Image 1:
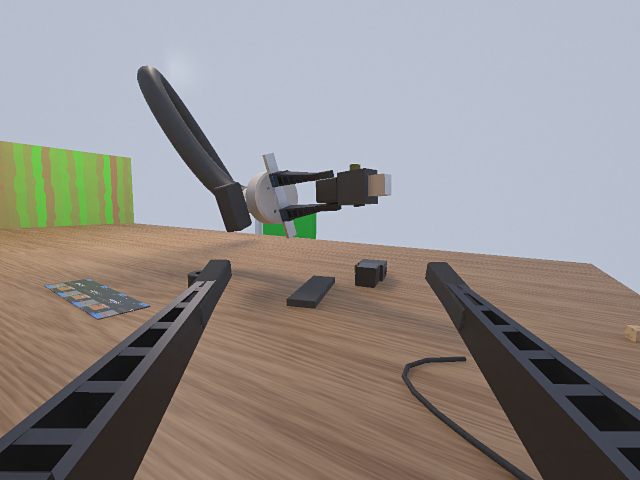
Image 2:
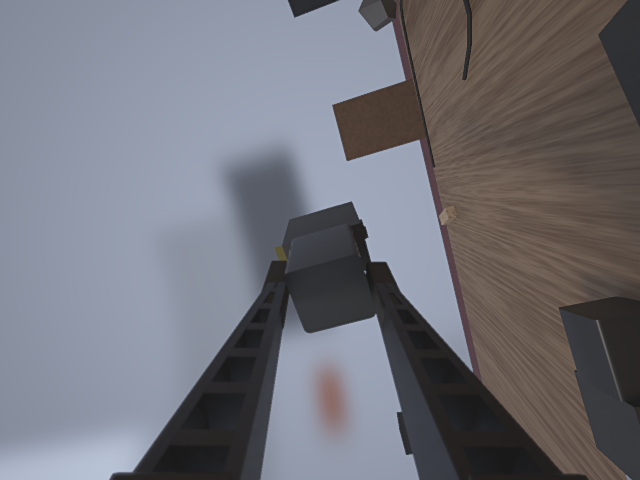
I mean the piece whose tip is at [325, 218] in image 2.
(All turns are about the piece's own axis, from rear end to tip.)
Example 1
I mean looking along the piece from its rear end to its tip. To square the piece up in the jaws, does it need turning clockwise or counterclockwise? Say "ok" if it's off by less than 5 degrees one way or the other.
clockwise
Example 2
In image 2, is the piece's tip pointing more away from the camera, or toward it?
away
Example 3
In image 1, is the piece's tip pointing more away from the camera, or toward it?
toward
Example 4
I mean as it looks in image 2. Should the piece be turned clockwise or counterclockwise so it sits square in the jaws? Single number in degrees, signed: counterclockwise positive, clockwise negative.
-18
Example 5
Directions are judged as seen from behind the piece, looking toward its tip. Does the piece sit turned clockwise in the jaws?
no
